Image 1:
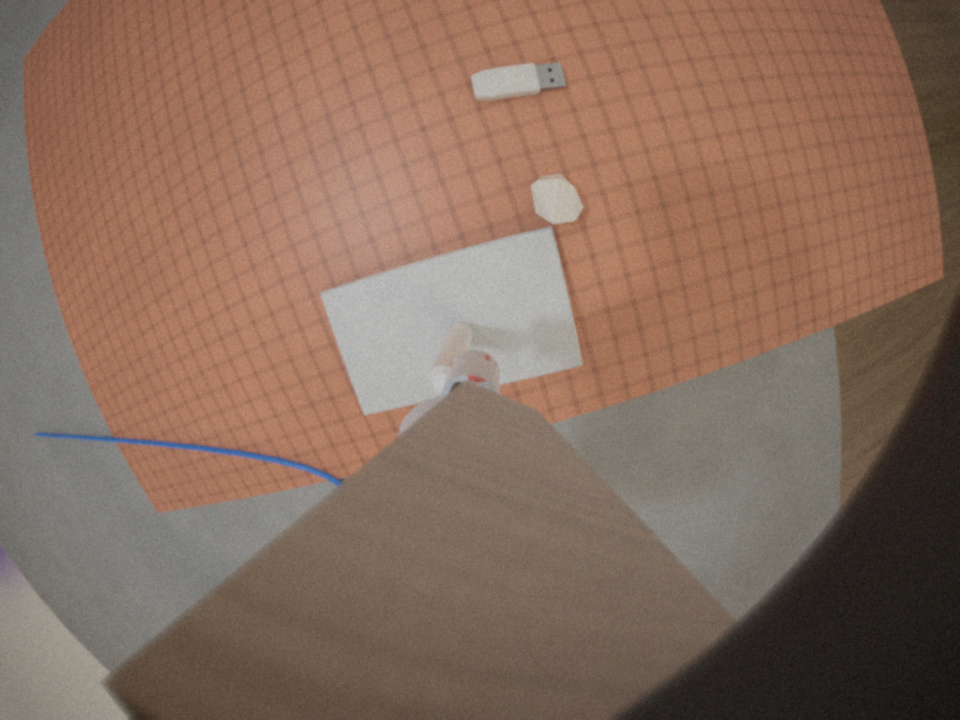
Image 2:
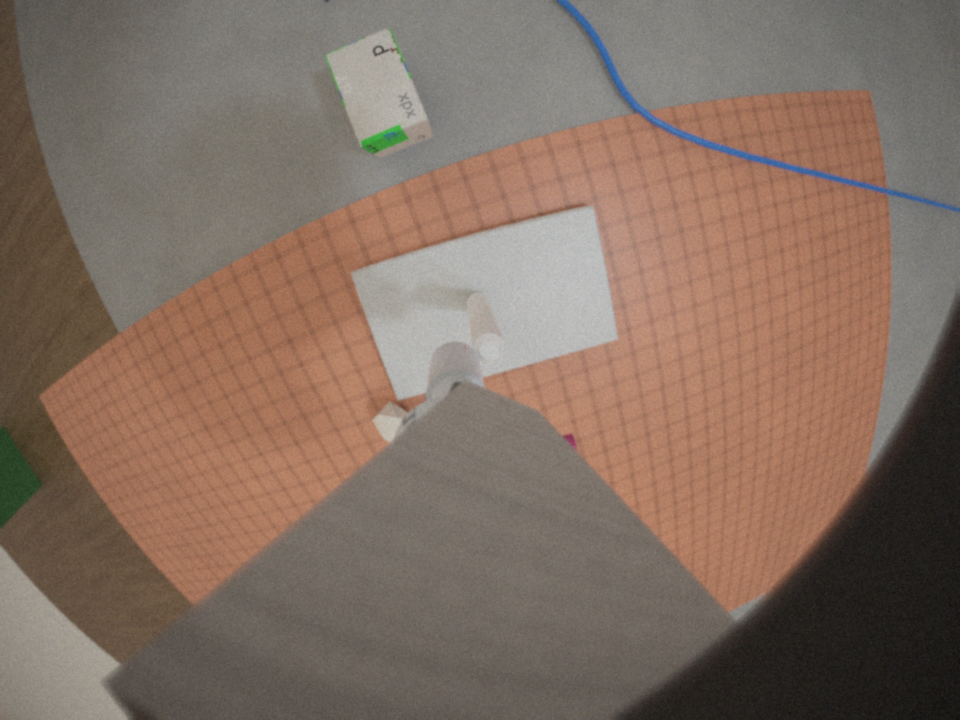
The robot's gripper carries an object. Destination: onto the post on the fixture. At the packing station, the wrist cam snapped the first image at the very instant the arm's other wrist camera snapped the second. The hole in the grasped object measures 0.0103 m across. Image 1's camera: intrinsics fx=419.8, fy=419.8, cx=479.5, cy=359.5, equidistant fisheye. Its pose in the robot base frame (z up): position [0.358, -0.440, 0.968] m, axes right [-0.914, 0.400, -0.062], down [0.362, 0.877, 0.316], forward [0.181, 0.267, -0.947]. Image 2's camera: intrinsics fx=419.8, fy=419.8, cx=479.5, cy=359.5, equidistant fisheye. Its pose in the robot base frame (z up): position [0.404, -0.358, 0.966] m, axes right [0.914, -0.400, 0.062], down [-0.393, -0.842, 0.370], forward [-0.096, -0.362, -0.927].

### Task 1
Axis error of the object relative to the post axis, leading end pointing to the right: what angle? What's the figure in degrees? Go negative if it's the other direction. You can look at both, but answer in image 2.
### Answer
0
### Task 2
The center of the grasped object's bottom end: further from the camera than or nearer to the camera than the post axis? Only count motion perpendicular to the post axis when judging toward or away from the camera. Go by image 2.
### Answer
further
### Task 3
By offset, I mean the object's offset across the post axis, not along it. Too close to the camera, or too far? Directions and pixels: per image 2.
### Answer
Too far.
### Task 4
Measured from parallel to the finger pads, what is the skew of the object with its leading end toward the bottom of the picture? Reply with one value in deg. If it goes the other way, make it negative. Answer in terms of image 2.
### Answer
0
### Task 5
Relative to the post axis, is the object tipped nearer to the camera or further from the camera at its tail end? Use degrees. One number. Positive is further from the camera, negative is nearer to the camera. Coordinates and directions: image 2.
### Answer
0
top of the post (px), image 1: (441, 382)
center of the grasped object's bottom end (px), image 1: (475, 373)
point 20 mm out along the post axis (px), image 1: (431, 409)
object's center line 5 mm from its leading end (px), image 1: (473, 379)
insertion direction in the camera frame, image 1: [0.06, -0.32, 0.95]
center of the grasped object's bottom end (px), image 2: (455, 365)
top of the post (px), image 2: (489, 350)
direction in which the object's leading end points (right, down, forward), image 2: [-0.06, -0.37, 0.93]
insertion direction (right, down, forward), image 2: [-0.06, -0.37, 0.93]
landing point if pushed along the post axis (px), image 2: (455, 363)
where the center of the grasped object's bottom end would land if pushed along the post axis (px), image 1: (475, 371)
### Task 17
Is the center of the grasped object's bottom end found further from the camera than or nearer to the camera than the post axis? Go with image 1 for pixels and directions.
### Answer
nearer
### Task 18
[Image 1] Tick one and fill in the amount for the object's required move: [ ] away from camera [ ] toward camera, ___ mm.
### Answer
Away from camera, 6.7 mm
